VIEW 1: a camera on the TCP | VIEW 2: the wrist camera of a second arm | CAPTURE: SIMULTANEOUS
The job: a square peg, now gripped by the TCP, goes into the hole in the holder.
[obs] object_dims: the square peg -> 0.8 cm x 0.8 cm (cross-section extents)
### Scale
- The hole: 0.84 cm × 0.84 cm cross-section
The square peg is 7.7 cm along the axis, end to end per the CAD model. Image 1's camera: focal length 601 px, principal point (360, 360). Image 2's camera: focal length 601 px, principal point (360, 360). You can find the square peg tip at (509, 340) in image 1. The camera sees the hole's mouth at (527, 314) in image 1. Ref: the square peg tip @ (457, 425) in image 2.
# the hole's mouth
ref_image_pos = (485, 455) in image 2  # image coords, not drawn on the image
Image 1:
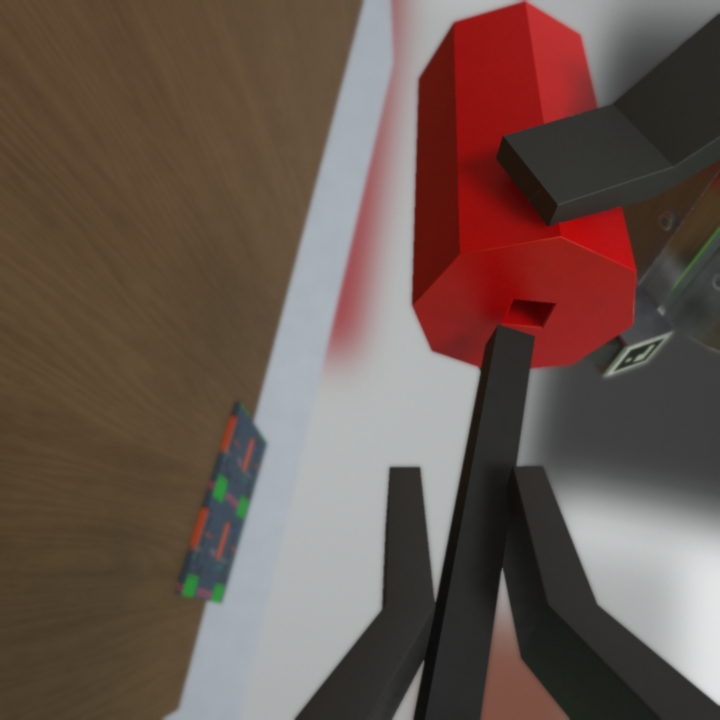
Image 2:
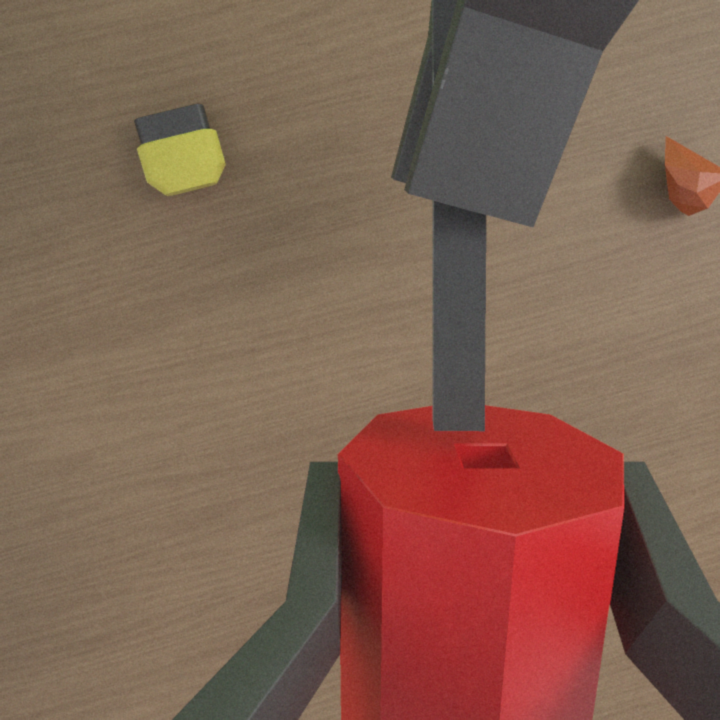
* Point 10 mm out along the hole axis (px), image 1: (532, 354)
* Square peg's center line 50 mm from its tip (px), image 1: (469, 576)
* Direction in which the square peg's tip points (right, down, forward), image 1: [0.26, -0.81, 0.52]
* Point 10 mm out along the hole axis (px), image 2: (489, 397)
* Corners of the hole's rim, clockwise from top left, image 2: (456, 444), (505, 444), (517, 467), (464, 467)
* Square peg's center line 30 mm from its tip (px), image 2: (458, 242)
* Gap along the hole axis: 4.0 mm
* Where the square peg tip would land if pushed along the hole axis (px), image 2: (456, 447)
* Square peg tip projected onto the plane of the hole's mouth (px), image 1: (508, 325)

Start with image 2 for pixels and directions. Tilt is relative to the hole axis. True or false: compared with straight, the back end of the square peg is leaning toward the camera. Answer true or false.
false

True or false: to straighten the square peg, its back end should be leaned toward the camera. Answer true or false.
true

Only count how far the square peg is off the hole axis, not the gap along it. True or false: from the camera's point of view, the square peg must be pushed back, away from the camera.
False

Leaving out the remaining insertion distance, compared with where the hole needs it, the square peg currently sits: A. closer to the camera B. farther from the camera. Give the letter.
B

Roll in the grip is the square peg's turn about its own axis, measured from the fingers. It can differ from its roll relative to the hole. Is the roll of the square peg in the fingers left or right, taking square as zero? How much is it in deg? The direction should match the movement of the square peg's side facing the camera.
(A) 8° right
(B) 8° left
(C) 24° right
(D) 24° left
B

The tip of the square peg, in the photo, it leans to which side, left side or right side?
right

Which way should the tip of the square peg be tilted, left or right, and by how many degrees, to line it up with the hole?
Left, 3 degrees

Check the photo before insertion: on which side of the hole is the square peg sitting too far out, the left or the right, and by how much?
The left, 4.8 mm

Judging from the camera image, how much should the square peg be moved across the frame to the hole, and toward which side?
4.8 mm toward the right

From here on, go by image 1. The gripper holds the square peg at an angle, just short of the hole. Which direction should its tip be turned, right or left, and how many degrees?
Left, 11 degrees
